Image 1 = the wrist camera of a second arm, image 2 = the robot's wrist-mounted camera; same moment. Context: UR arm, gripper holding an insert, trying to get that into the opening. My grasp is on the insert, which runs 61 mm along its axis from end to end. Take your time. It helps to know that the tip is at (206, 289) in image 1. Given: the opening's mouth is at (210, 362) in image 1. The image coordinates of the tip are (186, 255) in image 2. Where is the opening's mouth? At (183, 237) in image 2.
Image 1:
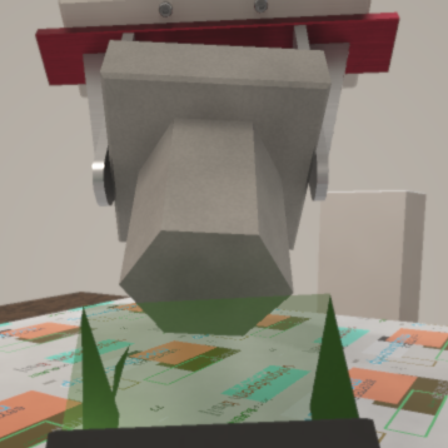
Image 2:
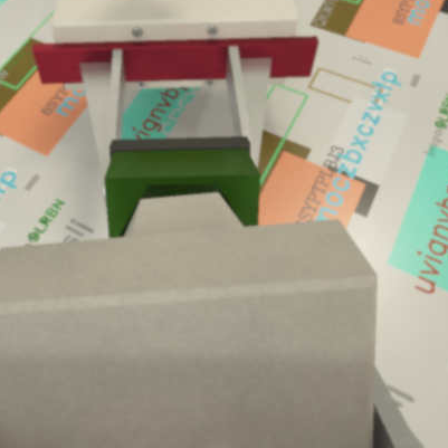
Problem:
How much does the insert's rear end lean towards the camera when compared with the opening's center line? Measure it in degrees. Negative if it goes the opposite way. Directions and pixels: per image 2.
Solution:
+1.0

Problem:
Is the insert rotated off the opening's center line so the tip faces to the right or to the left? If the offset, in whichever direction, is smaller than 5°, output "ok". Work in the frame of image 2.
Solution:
ok

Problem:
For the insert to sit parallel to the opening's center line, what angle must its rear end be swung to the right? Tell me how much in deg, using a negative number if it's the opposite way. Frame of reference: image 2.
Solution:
+2.7

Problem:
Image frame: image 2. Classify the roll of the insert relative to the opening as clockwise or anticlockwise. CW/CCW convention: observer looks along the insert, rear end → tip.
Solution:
Anticlockwise

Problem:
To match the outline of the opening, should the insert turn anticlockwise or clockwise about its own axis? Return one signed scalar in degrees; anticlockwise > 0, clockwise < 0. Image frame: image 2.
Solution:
-5.2

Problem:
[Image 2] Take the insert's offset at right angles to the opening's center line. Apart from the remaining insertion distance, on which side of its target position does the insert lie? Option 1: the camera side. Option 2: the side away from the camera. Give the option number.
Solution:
1
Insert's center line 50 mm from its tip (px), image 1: (210, 159)
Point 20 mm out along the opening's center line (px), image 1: (208, 292)
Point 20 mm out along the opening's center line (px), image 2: (185, 272)
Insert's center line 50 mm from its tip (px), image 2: (182, 398)
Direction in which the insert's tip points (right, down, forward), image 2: [0.05, -0.34, 0.94]
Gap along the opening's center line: 17.6 mm
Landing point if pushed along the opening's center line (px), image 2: (184, 226)
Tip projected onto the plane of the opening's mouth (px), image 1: (208, 351)

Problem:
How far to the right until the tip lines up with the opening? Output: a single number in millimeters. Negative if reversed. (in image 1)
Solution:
+0.4
